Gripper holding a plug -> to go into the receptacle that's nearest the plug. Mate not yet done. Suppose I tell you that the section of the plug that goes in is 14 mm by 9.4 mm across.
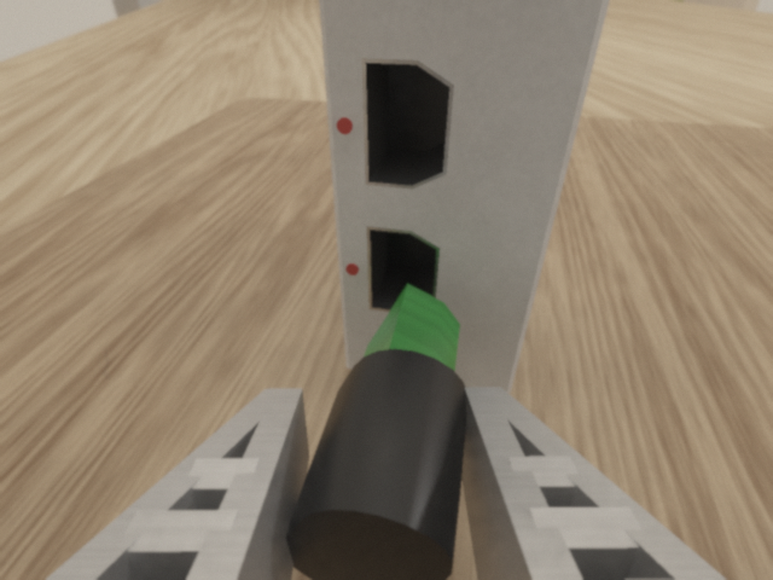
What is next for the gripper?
Twist the plug 25° counterclockwise, as seen from its back end. Move the plug 3.9 mm left and 5.0 mm to the near side. Then guide it straight in.
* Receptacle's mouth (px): (402, 274)
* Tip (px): (415, 329)
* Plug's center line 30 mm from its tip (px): (366, 543)
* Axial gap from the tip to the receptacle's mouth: 5.6 mm
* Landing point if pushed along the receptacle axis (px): (420, 306)
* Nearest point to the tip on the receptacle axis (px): (395, 297)
